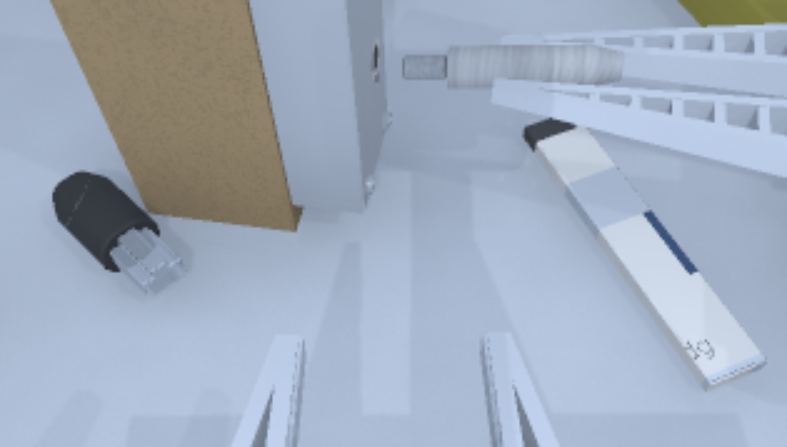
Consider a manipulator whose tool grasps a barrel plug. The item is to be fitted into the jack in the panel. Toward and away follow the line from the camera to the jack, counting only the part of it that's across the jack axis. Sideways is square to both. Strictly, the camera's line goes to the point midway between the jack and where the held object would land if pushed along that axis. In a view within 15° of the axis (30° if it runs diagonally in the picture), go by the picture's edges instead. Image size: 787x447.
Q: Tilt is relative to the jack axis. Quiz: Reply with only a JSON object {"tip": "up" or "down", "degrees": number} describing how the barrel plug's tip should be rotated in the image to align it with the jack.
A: {"tip": "up", "degrees": 5.8}
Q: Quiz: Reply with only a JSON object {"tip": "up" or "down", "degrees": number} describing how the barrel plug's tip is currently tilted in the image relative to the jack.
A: {"tip": "down", "degrees": 5.8}
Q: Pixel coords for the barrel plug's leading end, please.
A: (402, 67)
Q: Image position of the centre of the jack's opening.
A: (375, 58)
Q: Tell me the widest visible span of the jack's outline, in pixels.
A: 28 px
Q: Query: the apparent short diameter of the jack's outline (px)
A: 5 px
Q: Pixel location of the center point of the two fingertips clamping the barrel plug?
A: (496, 68)
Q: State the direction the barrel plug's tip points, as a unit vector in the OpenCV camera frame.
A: [-0.99, -0.04, 0.12]
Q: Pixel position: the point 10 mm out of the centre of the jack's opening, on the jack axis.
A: (416, 62)
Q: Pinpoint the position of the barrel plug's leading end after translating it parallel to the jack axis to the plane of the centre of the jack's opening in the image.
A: (374, 65)
